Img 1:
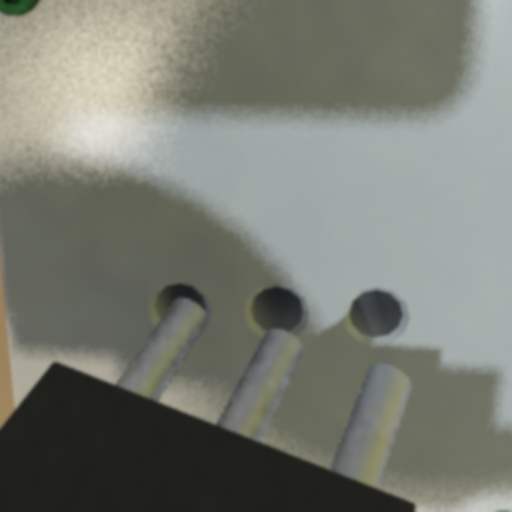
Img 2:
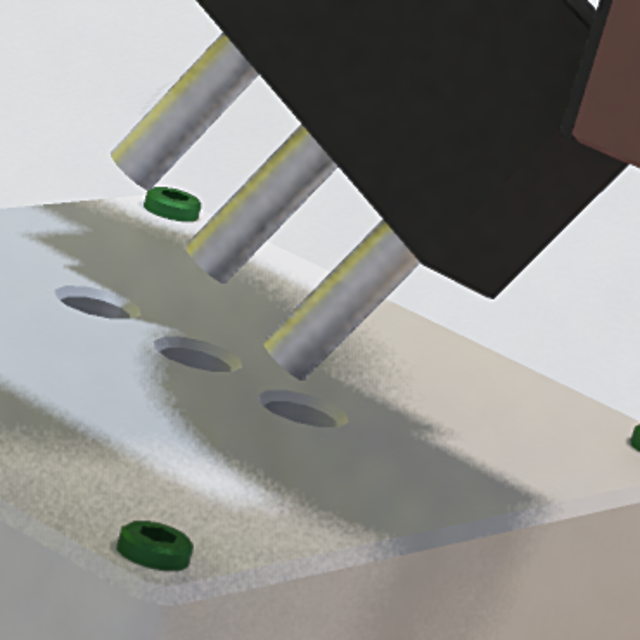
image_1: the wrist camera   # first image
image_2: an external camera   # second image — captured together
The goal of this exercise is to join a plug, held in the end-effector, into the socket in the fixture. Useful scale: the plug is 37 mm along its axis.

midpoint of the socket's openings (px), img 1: (276, 313)
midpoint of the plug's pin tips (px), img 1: (283, 344)
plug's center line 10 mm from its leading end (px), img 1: (245, 418)
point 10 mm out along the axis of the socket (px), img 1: (272, 360)
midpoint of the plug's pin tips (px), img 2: (205, 264)
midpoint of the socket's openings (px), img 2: (197, 354)
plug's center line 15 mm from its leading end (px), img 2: (328, 136)
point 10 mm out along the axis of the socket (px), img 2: (226, 245)
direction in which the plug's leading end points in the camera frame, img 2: [-0.65, 0.68, 0.34]
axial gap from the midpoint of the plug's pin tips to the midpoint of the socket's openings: 0.8 cm
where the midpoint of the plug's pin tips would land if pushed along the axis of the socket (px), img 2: (182, 349)
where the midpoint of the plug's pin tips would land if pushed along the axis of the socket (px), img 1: (286, 308)
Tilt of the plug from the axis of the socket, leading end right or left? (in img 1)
right
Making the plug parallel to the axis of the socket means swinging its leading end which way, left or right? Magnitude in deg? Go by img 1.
20° left
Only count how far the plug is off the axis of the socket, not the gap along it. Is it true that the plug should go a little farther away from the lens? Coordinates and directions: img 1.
Yes
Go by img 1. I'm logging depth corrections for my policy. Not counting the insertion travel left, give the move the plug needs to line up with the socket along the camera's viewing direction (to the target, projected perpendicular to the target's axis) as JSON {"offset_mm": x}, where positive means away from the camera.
{"offset_mm": 1}
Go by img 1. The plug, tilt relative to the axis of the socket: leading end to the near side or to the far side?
near side
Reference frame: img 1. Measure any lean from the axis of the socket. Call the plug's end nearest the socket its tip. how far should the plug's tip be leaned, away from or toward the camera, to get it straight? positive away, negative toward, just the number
+21°
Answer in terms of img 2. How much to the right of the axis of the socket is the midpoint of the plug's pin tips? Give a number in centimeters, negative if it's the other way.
-0.1
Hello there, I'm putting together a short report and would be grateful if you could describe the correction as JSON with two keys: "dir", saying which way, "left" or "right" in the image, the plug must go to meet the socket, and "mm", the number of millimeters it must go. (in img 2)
{"dir": "right", "mm": 1}
